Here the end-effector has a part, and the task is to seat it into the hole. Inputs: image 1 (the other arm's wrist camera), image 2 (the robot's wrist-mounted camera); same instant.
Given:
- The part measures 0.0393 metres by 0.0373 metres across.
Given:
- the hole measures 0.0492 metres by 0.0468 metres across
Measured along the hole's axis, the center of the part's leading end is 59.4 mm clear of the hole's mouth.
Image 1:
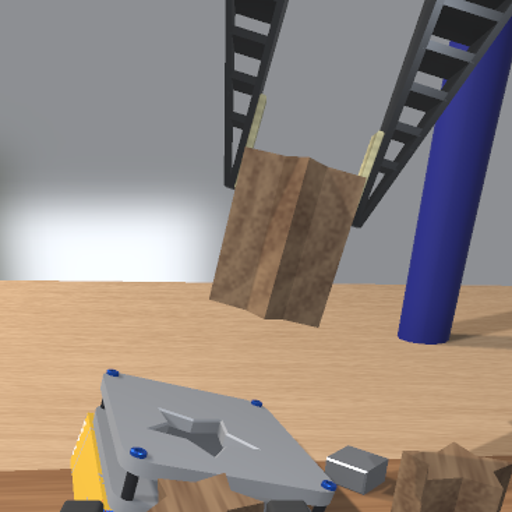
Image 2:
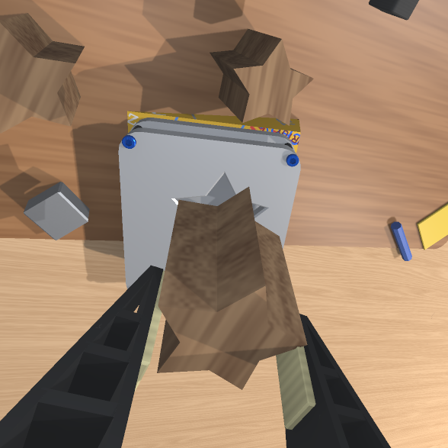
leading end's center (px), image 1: (263, 311)
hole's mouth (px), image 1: (200, 431)
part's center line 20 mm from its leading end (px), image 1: (280, 252)
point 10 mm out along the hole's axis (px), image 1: (207, 410)
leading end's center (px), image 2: (224, 232)
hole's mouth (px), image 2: (219, 216)
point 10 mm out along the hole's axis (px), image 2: (219, 226)
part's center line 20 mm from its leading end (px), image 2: (225, 269)
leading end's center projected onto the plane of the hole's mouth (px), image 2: (226, 166)
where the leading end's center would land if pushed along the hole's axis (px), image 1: (215, 460)
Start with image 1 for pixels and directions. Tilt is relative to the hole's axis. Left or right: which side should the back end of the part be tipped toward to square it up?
Right
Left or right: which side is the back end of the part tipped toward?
Left
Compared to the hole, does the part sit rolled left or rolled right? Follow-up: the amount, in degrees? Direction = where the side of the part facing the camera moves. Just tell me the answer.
18.6° left
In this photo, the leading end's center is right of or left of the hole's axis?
right
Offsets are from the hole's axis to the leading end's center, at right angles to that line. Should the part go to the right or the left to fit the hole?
It should go to the left.
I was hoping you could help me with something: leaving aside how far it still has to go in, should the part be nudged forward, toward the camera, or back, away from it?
back
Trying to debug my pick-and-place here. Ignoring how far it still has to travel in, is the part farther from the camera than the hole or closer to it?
Closer
